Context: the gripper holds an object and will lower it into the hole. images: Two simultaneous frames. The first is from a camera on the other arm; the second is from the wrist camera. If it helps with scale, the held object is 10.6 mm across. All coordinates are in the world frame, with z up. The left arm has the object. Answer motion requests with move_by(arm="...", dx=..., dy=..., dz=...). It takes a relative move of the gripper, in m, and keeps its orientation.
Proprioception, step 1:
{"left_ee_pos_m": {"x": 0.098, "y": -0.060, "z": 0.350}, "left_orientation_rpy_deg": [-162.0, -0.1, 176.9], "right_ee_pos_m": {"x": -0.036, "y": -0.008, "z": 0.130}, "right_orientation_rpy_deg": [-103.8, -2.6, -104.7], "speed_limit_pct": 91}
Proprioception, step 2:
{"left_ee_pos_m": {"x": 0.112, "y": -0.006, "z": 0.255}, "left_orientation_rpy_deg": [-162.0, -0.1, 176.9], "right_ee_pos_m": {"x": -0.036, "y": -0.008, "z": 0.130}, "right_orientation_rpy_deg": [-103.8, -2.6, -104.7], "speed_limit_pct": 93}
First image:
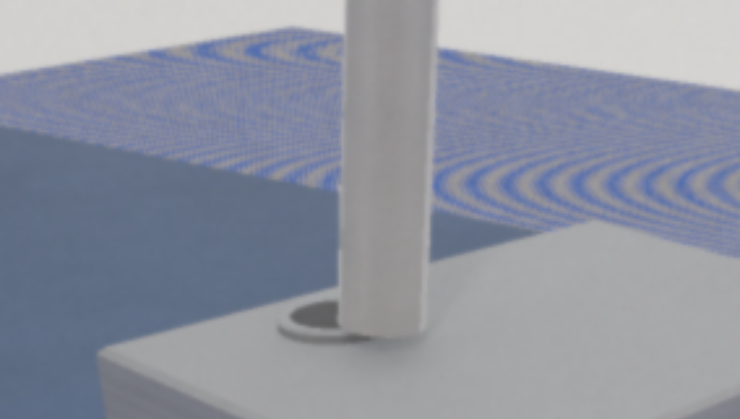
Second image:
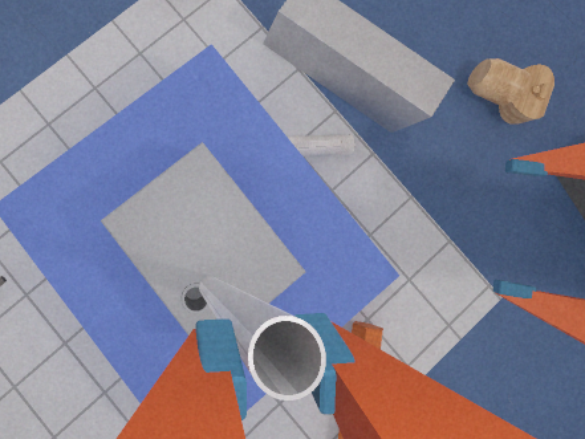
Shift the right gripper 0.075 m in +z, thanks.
move_by(arm="right", dx=0.000, dy=0.000, dz=0.075)

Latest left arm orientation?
[-162.0, -0.1, 176.9]
